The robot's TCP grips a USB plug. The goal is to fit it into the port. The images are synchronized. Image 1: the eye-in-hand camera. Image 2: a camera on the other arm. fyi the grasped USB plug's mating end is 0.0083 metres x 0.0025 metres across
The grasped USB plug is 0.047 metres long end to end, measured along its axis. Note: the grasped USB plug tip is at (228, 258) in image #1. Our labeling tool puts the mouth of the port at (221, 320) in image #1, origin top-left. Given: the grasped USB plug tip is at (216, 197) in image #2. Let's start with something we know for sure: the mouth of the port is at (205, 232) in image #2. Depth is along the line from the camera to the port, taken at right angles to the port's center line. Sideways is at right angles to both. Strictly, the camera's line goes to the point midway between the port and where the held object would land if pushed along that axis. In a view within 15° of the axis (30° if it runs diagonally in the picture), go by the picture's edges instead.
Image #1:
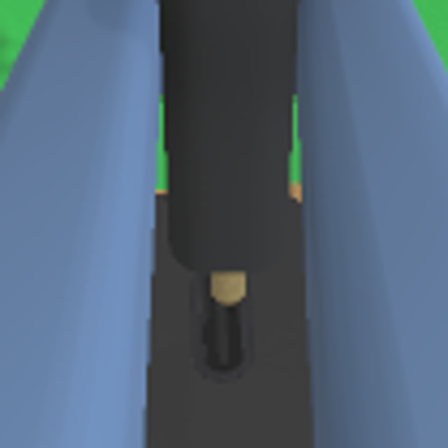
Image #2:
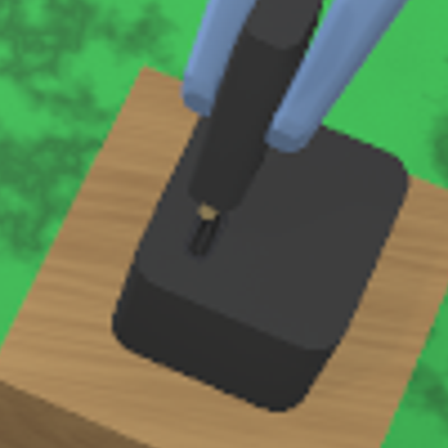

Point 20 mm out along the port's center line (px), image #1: (215, 182)
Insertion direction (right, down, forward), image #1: [0.02, 0.60, 0.80]
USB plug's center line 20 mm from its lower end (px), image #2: (242, 124)
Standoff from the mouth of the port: 9.6 mm
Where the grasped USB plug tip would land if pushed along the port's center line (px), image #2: (201, 231)
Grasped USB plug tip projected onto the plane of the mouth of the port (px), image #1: (230, 320)
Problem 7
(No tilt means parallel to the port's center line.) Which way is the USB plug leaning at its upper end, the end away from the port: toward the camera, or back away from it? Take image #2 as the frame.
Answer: Toward the camera
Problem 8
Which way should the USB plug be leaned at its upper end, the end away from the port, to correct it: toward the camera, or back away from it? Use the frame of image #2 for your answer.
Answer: Back away from it
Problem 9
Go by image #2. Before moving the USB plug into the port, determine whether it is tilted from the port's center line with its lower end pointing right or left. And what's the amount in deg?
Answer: 1.4 degrees right
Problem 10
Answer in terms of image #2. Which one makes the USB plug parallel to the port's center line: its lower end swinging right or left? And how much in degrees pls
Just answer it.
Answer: 1.4 degrees left
